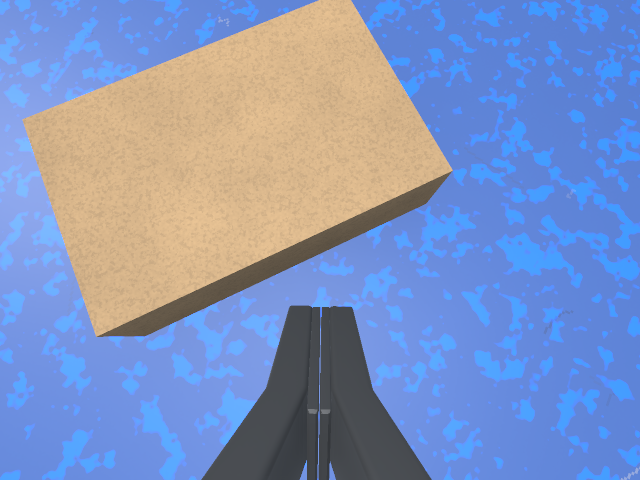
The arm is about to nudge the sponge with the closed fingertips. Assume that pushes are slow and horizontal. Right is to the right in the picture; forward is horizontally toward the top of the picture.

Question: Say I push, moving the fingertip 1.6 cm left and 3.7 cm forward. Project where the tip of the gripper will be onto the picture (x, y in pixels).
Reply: (263, 199)

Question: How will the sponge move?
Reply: It slides along with almost no turn.
